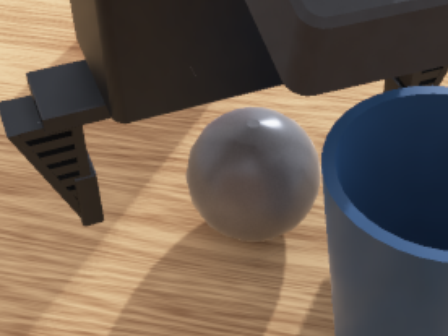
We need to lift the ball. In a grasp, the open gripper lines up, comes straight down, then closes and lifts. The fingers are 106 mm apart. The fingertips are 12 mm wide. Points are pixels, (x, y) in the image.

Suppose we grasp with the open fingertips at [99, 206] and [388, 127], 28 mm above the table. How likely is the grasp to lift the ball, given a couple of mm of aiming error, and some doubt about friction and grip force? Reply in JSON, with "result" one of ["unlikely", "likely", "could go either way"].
{"result": "likely"}
